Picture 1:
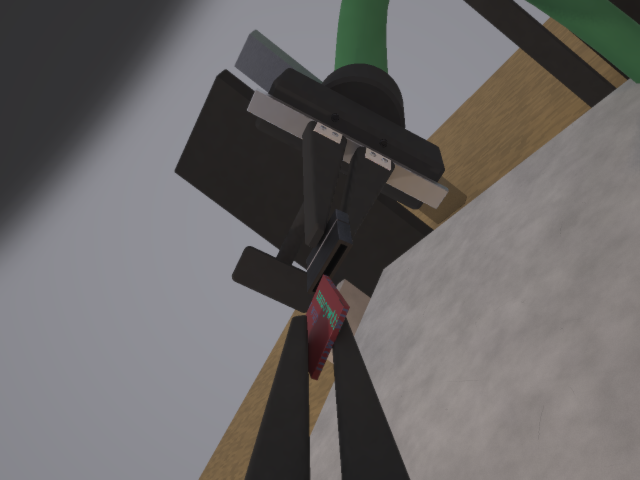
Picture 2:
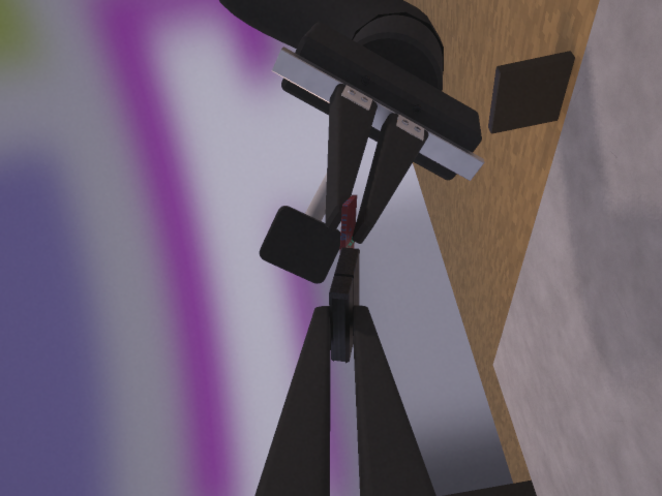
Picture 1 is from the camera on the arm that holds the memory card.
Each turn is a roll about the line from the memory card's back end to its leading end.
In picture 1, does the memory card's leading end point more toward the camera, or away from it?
Away

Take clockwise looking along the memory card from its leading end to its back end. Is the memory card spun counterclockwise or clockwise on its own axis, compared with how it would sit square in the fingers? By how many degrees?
26° counterclockwise
